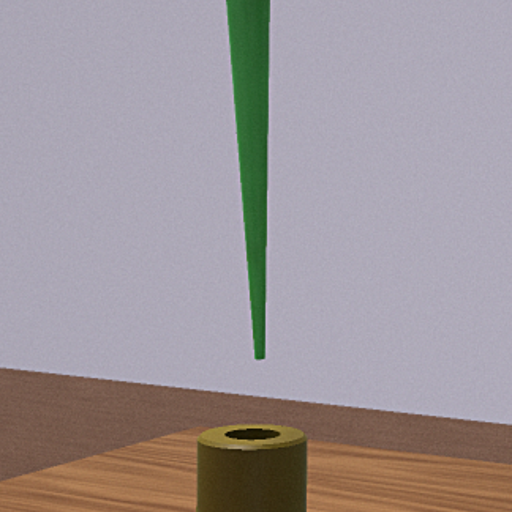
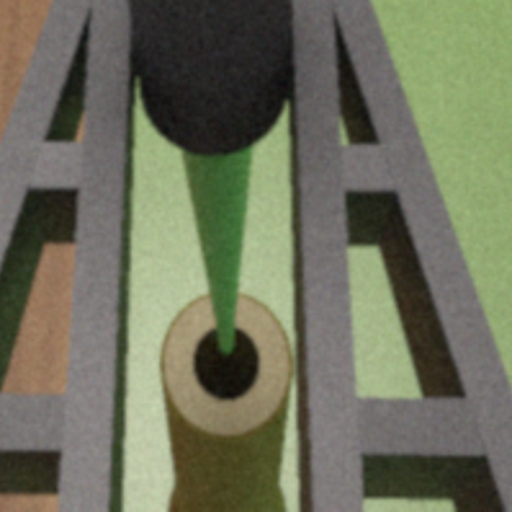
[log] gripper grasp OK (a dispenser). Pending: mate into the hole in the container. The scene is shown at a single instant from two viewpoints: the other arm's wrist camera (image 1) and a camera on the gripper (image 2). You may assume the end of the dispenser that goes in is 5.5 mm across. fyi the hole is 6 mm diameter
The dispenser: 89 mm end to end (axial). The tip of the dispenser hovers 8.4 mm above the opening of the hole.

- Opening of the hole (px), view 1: [252, 434]
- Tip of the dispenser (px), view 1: [259, 358]
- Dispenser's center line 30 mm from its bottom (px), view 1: [250, 81]
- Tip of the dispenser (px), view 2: [226, 345]
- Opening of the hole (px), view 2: [226, 362]
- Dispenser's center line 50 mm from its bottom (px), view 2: [213, 76]
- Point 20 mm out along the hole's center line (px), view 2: [226, 294]
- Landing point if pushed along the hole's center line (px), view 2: [226, 372]
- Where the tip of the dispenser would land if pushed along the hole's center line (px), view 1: [259, 434]

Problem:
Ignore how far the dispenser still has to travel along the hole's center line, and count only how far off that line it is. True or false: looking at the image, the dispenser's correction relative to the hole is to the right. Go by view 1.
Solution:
False

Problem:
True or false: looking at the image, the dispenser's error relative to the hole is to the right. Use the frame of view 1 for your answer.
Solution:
True

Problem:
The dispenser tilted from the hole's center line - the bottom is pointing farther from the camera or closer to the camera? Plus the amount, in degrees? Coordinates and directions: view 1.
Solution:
Closer, 1°

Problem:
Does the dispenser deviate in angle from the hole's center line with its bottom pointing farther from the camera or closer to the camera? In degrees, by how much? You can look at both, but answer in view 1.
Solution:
Closer, 1°

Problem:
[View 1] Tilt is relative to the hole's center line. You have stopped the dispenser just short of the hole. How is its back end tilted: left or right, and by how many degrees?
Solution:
Left, 2°

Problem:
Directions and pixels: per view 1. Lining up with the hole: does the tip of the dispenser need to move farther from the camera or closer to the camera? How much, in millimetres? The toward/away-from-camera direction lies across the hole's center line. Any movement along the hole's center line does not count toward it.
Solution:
Farther, 0.4 mm

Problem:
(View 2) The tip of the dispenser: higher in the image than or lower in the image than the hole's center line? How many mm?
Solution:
Lower, 0.8 mm

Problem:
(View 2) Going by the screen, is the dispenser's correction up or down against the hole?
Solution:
The correction is up on the screen.
